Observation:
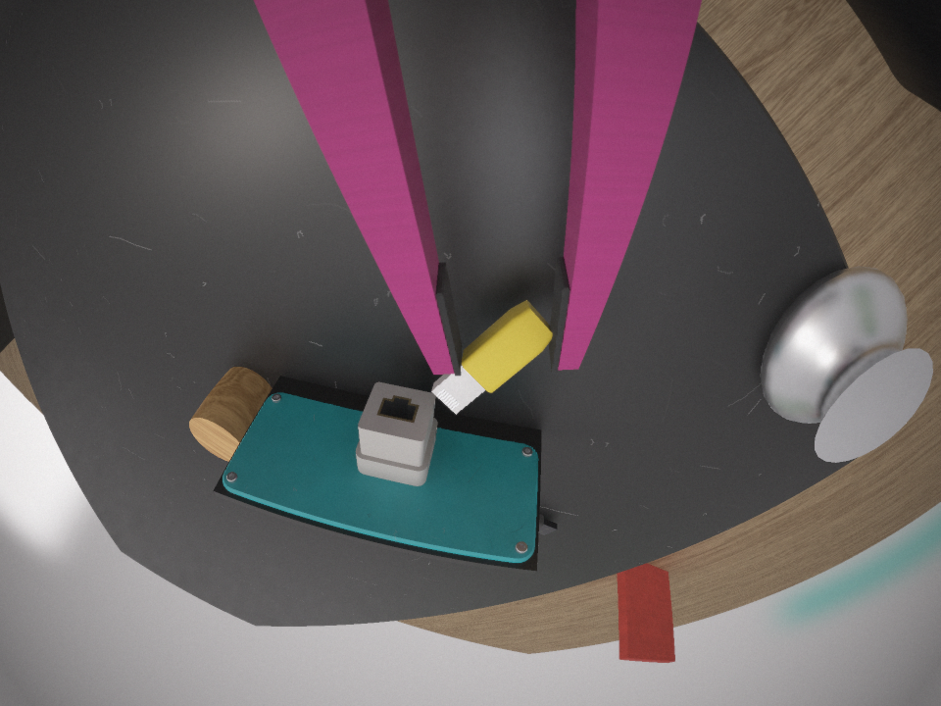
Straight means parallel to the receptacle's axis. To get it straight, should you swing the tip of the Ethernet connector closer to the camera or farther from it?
farther
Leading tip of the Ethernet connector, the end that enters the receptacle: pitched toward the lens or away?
Toward the lens
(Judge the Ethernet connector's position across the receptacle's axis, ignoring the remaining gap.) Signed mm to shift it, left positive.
15.8 mm
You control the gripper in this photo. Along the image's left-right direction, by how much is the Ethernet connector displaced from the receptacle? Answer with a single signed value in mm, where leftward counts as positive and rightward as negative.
-15.8 mm
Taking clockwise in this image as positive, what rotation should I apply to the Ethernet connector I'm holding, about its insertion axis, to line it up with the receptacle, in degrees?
-4°
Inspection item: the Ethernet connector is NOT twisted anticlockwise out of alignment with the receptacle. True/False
True
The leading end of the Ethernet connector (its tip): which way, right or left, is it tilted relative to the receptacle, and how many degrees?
Left, 39°
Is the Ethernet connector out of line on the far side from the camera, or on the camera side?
On the camera side, 1.6 mm.
